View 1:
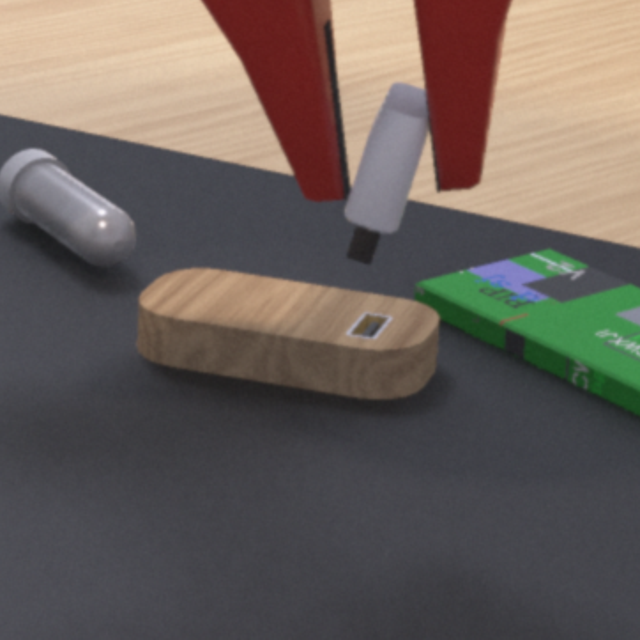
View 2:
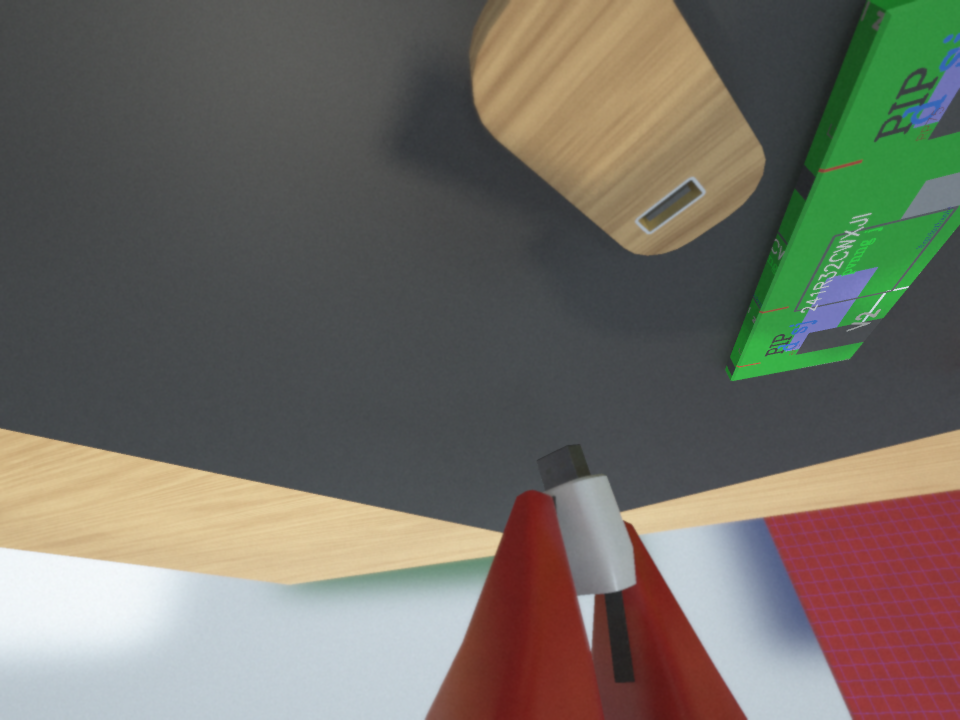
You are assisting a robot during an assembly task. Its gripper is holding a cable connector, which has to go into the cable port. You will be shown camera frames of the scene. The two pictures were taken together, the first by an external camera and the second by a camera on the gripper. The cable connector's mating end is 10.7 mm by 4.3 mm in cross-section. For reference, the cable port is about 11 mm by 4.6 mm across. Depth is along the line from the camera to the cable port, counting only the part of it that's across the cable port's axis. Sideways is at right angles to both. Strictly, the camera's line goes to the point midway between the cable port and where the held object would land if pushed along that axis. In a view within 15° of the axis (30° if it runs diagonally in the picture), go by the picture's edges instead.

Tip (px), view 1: [362, 249]
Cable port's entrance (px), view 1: [369, 325]
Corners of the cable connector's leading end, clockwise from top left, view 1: [354, 233], [378, 241], [370, 266], [345, 258]
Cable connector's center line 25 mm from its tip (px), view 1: [405, 114]
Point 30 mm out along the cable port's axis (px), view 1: [378, 171]
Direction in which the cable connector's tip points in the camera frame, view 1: [-0.29, 0.91, 0.29]
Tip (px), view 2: [557, 452]
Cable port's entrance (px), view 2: [669, 207]
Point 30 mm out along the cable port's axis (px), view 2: [735, 331]
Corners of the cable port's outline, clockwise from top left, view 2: [637, 220], [691, 178], [703, 193], [649, 232]
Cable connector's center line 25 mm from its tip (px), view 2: [597, 574]
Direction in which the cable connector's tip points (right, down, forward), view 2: [-0.24, -0.88, 0.41]
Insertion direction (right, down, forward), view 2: [-0.07, -0.82, 0.57]
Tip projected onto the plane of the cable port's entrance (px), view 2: [537, 341]
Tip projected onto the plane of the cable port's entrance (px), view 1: [351, 424]

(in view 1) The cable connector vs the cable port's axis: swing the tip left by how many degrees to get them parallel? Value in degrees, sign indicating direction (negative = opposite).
-13

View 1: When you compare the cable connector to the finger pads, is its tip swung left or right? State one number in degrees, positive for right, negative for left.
-24

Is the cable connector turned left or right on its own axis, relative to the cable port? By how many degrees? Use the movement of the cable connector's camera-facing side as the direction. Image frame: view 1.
Right, 10°

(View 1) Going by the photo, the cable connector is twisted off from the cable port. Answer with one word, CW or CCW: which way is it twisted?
CCW

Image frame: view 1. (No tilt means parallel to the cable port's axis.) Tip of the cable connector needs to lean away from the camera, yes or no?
No

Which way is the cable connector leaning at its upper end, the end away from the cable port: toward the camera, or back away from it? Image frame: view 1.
Toward the camera

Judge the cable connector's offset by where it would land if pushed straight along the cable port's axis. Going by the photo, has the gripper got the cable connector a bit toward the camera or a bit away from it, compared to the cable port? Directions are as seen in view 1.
A bit toward the camera, 45 mm.

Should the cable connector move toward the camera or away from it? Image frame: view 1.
away

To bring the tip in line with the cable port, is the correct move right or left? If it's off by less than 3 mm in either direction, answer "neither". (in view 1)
neither

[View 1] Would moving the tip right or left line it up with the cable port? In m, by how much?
Right, 0.002 m

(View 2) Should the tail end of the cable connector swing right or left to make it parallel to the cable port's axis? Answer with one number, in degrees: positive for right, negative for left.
-5

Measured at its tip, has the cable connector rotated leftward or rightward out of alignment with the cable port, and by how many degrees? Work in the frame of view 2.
Leftward, 5°
